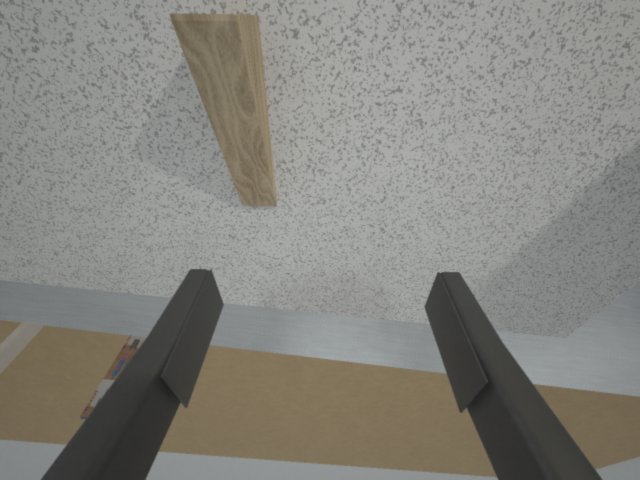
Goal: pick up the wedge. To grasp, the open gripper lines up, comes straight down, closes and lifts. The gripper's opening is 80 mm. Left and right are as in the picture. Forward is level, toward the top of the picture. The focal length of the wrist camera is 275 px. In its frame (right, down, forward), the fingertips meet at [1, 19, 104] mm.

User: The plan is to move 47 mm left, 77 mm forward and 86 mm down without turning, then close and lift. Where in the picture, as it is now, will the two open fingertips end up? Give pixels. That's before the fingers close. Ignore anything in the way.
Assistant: [132, 24] and [311, 23]

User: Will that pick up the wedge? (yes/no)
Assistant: yes
